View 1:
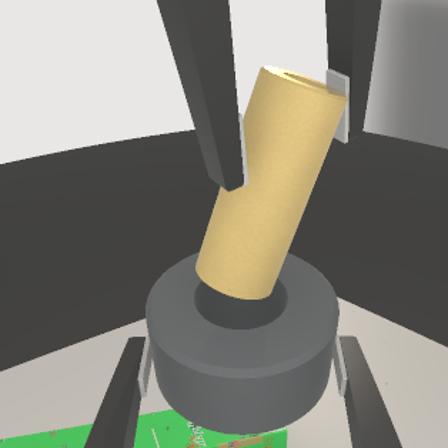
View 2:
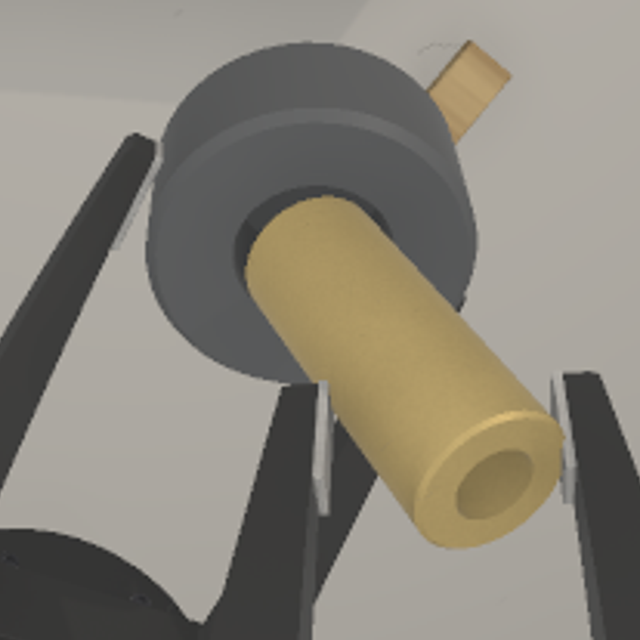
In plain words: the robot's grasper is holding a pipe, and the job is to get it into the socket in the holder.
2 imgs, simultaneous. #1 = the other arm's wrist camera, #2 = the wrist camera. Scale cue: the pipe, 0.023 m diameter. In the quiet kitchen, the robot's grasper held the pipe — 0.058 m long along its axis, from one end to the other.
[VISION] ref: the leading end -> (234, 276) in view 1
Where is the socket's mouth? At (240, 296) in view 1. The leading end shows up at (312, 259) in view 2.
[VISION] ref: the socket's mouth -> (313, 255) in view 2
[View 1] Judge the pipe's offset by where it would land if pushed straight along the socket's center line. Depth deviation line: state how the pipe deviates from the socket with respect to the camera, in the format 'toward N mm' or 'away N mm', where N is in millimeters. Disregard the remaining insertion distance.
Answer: away 2.3 mm
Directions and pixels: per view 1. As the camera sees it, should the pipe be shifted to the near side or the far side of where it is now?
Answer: the near side
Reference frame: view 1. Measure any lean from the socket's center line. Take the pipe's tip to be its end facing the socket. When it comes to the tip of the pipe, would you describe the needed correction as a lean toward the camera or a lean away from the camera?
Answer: Away
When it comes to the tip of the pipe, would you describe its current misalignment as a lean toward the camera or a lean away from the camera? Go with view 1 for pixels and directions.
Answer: Toward
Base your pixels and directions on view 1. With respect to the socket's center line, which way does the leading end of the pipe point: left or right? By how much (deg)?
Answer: Left, 18°
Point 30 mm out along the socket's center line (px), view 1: (240, 208)
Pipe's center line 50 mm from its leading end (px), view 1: (294, 111)
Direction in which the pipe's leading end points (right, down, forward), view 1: [-0.30, 0.78, 0.55]
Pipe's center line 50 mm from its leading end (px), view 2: (463, 446)
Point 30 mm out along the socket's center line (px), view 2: (323, 368)
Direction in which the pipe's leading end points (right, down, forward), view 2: [-0.48, -0.61, 0.64]
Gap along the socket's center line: 5.5 mm
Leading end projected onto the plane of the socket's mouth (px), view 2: (310, 241)
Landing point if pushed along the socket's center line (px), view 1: (234, 291)
